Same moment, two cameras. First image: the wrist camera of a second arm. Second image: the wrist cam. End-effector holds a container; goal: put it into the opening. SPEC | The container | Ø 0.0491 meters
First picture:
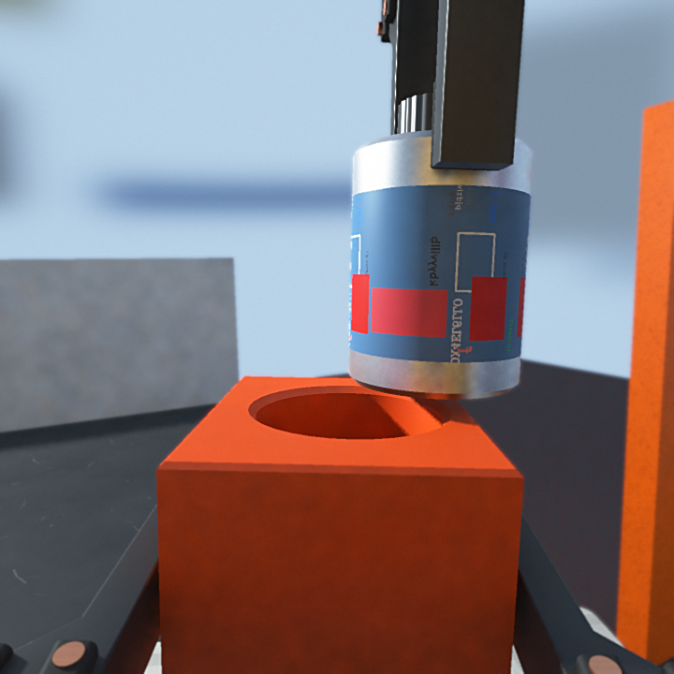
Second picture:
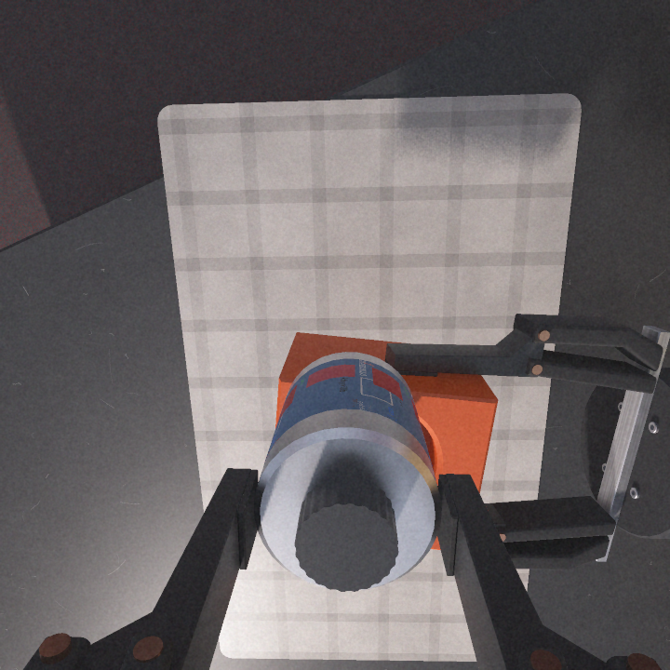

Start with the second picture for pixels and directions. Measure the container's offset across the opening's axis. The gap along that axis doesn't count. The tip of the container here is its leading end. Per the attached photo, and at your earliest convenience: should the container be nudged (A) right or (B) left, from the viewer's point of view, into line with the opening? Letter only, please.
A

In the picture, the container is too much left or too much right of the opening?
Too much left

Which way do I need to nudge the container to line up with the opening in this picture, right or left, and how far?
Right, 8.9 mm

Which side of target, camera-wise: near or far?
Near.

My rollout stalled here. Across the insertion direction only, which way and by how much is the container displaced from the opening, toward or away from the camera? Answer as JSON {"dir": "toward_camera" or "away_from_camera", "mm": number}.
{"dir": "toward_camera", "mm": 25.6}

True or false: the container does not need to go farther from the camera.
False
